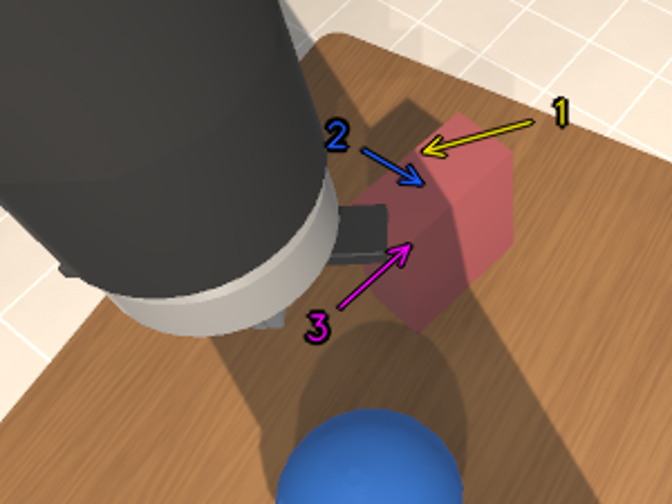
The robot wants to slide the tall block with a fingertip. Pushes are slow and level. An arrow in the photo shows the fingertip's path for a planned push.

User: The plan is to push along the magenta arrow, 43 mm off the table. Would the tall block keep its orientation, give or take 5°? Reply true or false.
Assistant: true
